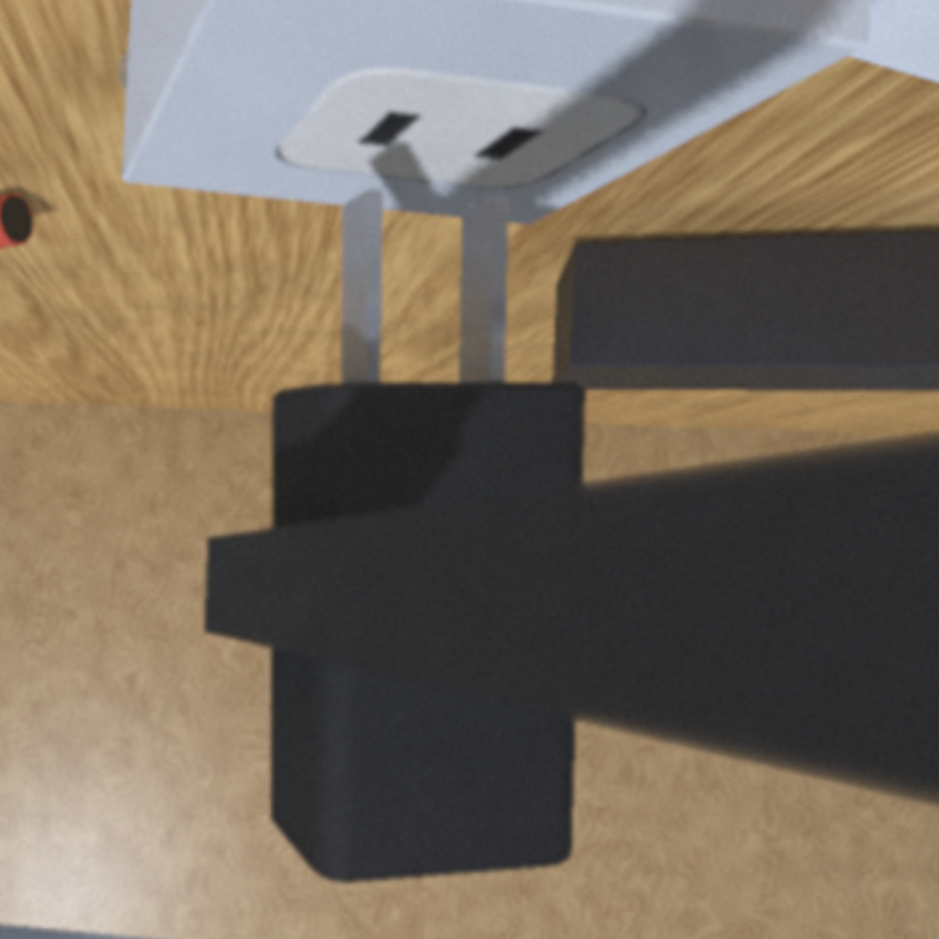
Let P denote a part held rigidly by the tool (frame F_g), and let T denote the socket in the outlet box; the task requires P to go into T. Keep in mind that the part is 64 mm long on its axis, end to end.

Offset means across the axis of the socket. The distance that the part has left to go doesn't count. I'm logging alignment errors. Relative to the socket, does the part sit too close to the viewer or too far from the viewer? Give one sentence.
It sits too close to the viewer.
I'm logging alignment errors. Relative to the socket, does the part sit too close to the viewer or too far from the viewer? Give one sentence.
It sits too close to the viewer.
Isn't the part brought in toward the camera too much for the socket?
Yes
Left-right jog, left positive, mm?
-2.0 mm
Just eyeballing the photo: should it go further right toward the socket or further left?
It should go further right.
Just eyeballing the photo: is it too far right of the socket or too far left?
It's too far left.
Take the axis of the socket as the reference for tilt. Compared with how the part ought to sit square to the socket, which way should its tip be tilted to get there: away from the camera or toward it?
Away from the camera
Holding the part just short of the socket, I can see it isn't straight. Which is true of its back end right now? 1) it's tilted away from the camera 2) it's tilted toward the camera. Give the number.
1
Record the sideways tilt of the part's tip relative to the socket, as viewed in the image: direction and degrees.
Left, 2°
